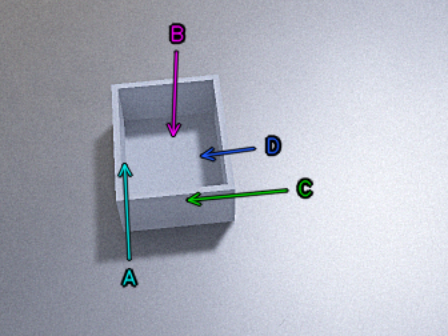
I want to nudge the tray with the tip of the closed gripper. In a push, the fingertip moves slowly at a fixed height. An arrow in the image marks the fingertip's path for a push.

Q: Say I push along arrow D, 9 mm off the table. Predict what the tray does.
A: It slides along with almost no turn.
